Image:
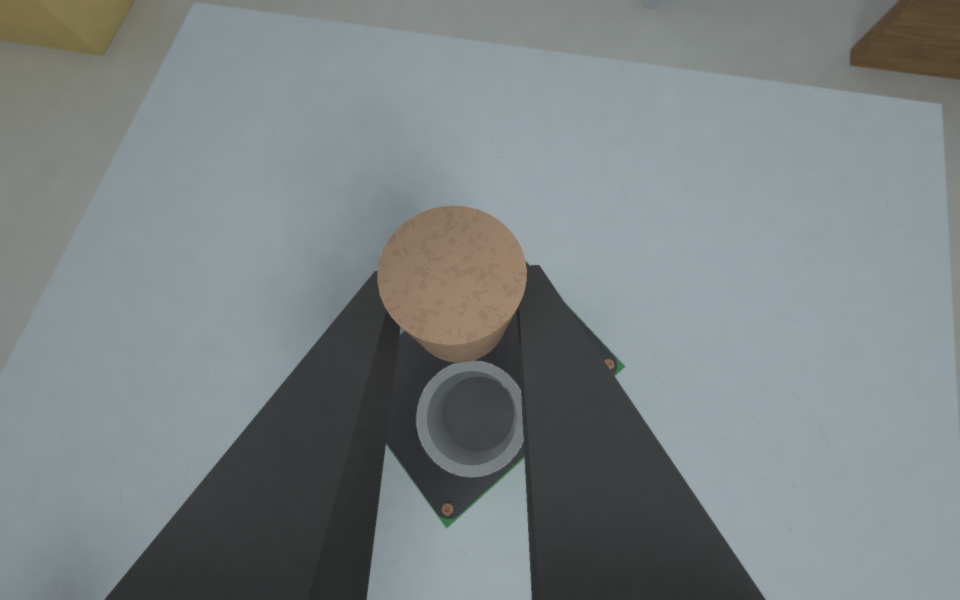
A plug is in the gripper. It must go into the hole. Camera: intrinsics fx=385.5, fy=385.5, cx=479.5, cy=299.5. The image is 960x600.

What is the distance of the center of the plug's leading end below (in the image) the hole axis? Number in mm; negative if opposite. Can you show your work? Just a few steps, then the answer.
Leading end at [459, 315], hole at [471, 416]
Gap along the axis ≈ 26.3 mm
Pushed straight in, it lands at [467, 329]
Its miss has a component of 87.7 px toward the top of the picture
Scale that way ≈ 2.63 px/mm
Offset = 87.7 / 2.63 = 33.3 mm
=> -33.3

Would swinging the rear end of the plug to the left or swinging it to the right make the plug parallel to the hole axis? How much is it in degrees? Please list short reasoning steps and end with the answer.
Leading end at [459, 315]
30 mm back along its center line: [454, 284]
If it were straight, that would be at [446, 290]
The difference has a component of 7.5 px to the right
At about 3.88 px/mm, that's 7.5 / 3.88 = 1.9 mm
Its rear end leans asin(1.9 / 30) = 4° that way, so its leading end points to the left
=> 4° left

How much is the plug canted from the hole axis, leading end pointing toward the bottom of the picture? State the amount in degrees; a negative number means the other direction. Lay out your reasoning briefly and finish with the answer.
Leading end at [459, 315]
30 mm back along its center line: [454, 284]
If it were straight, that would be at [446, 290]
The difference has a component of 6.4 px toward the top of the picture
At about 3.75 px/mm, that's 6.4 / 3.75 = 1.7 mm
Its rear end leans asin(1.7 / 30) = 3° that way, so its leading end points toward the bottom of the picture
=> 3

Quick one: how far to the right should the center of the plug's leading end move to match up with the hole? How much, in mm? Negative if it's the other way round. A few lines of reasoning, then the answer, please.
Leading end at [459, 315], hole at [471, 416]
Gap along the axis ≈ 26.3 mm
Pushed straight in, it lands at [467, 329]
Its miss has a component of 5.1 px to the left
Scale that way ≈ 2.58 px/mm
Offset = 5.1 / 2.58 = 2.0 mm
=> 2.0

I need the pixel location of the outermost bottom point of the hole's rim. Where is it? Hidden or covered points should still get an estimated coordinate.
[471, 465]

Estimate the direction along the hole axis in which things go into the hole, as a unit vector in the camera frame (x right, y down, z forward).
[0.06, 0.25, 0.97]

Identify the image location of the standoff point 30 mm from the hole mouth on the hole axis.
[463, 421]

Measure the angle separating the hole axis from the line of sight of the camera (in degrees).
5

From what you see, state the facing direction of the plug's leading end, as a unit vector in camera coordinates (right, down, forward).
[0.00, 0.30, 0.95]
